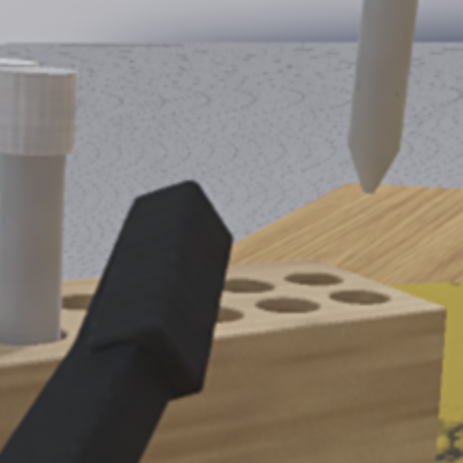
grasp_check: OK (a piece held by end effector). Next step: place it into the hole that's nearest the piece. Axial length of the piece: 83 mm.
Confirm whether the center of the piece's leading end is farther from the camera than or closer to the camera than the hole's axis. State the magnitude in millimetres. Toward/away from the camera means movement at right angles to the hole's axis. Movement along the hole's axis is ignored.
5.0 mm closer
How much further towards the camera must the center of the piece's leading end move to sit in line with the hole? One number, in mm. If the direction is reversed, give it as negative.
-5.0
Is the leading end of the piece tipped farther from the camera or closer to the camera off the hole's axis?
Farther
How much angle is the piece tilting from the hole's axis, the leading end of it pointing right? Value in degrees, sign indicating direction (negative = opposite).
-3
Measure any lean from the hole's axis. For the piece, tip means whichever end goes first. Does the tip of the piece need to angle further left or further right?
Further right
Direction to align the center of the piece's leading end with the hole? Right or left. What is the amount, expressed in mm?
0.5 mm left
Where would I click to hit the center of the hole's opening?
(359, 296)
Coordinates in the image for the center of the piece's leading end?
(368, 191)
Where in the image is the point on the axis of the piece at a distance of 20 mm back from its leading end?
(379, 97)
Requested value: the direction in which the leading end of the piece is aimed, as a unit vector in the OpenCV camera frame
[-0.13, 0.94, 0.31]
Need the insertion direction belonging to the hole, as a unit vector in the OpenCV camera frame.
[-0.07, 0.99, 0.13]
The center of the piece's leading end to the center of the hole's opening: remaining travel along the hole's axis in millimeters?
23.2 mm
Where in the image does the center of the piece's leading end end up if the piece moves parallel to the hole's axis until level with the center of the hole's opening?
(361, 302)
